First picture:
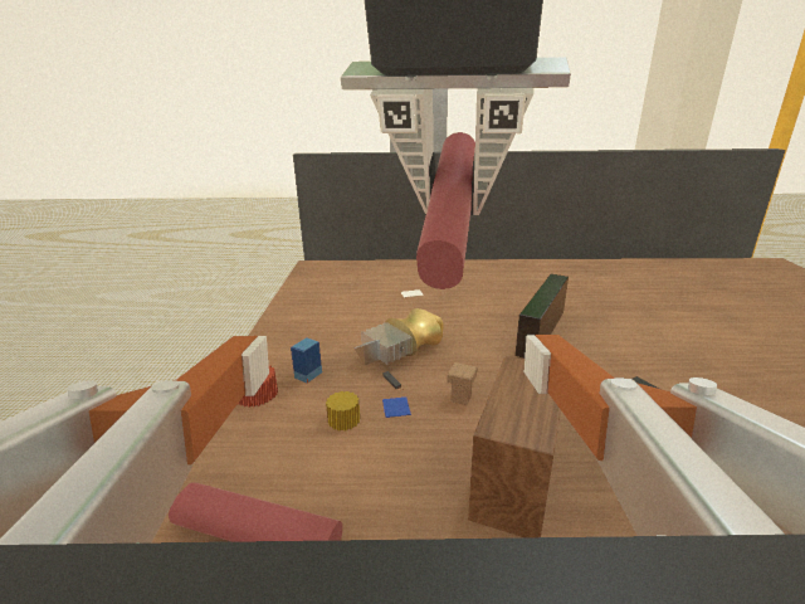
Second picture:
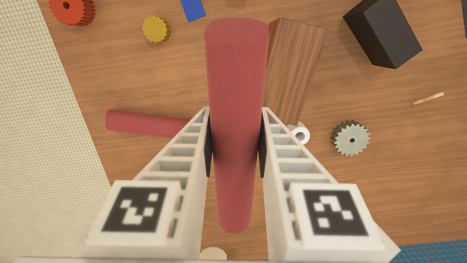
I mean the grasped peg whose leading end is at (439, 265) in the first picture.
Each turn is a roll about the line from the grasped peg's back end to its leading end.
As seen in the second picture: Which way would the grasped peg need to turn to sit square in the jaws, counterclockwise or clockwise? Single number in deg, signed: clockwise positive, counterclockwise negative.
-2

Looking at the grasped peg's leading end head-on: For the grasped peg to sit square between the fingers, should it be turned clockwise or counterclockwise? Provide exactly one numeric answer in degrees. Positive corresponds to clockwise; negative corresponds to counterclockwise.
2

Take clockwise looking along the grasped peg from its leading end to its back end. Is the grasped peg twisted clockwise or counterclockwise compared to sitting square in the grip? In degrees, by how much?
counterclockwise, 2°
